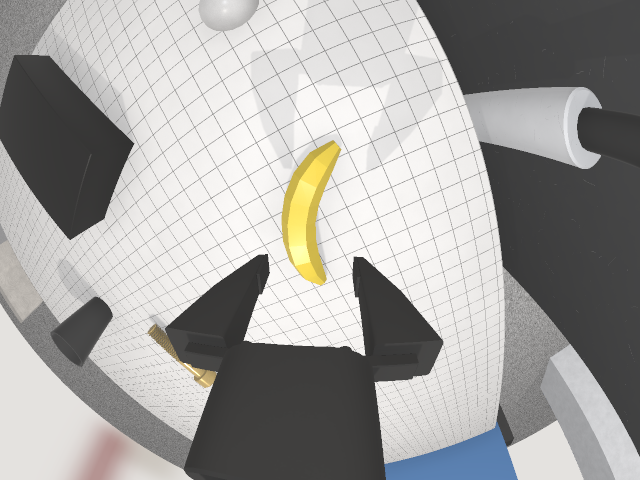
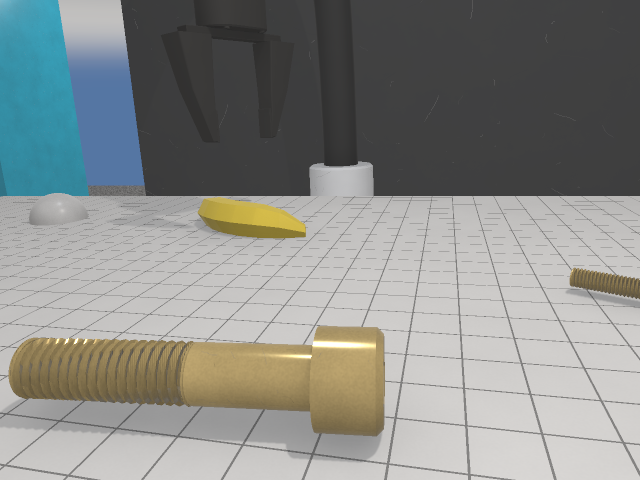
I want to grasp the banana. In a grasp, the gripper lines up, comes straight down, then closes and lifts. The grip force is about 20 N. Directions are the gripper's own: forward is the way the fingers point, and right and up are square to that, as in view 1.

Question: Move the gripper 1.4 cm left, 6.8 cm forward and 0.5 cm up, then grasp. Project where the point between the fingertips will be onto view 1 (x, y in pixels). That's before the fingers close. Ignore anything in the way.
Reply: [299, 218]

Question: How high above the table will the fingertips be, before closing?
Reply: 0.5 cm

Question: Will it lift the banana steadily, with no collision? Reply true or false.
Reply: true
